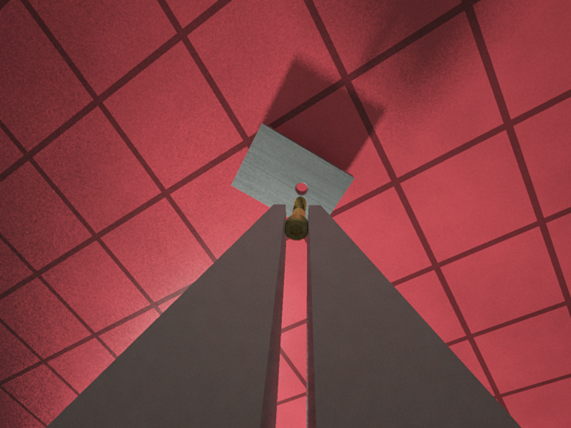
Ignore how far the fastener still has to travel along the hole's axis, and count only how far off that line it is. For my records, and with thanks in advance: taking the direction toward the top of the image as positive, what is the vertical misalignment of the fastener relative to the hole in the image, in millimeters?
-1.3 mm

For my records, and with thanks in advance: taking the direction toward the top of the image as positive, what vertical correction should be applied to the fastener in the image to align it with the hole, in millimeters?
+1.3 mm
